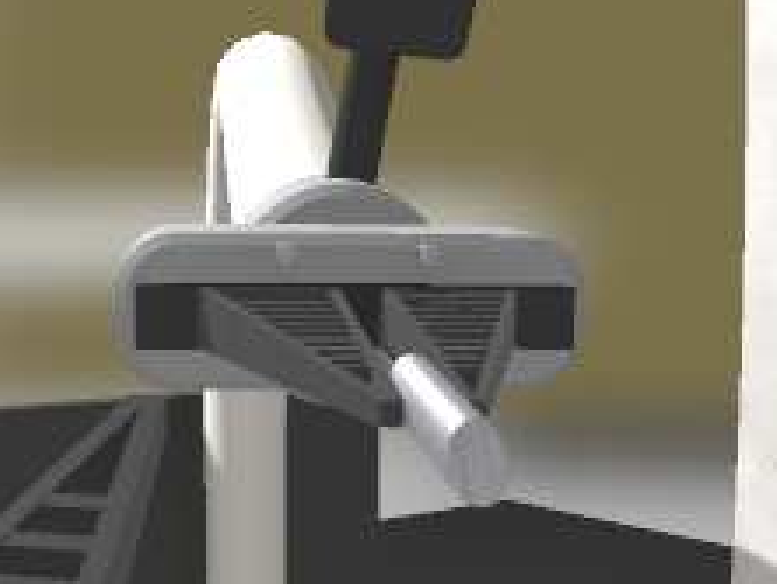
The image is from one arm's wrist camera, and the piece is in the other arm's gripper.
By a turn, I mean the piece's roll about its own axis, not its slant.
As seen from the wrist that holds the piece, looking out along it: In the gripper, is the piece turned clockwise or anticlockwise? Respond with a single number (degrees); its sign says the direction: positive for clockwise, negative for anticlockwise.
+14
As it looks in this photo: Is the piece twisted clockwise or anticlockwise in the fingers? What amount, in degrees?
anticlockwise, 14°
